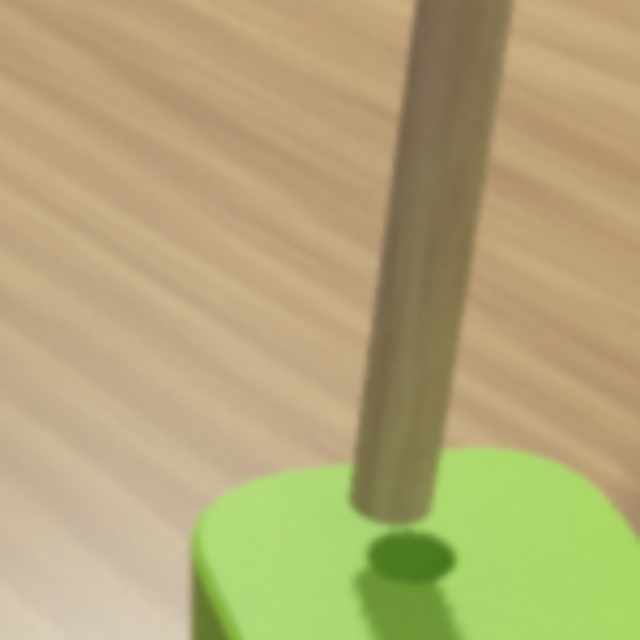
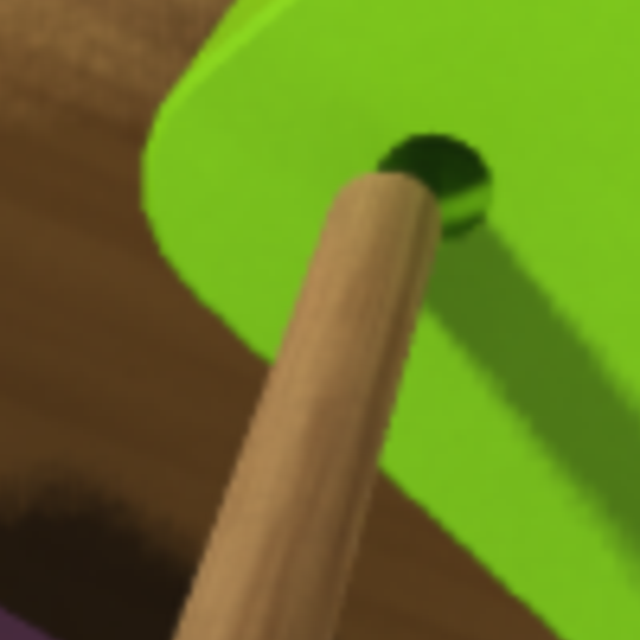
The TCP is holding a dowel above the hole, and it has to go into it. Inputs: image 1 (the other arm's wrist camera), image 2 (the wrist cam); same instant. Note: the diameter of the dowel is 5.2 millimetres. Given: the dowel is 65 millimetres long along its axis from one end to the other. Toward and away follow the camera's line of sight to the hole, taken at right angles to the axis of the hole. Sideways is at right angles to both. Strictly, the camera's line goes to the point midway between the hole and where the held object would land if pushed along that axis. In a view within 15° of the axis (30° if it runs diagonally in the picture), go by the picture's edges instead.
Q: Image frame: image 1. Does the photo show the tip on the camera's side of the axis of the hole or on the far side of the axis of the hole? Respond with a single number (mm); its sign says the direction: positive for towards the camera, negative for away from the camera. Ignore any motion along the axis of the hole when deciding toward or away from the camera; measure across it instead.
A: -0.5

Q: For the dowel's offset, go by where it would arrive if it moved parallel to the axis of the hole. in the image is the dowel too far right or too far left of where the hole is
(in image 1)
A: too far left

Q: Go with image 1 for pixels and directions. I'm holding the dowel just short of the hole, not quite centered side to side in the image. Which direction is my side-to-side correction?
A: Rightward.

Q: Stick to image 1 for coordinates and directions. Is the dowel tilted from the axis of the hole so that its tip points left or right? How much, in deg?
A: Left, 4 deg

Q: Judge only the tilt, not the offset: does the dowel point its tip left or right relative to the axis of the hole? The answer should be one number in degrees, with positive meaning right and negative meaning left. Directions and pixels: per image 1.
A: -4

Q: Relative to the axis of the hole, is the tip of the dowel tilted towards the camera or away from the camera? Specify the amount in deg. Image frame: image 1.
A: Away, 1 deg
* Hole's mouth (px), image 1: (411, 556)
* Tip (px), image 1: (390, 501)
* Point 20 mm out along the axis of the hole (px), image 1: (430, 263)
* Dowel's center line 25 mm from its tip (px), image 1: (446, 123)
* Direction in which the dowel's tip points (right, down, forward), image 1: [-0.11, 0.81, 0.58]
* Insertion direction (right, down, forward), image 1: [-0.04, 0.83, 0.56]
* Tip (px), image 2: (385, 222)
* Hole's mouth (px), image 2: (434, 189)
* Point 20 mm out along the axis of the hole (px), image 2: (337, 404)
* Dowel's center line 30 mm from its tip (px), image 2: (270, 588)
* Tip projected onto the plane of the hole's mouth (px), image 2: (401, 189)
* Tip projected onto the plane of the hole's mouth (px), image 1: (387, 549)

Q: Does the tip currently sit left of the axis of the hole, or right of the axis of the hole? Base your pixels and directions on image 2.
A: Left

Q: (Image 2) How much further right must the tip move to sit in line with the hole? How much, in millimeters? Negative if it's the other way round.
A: 1.4
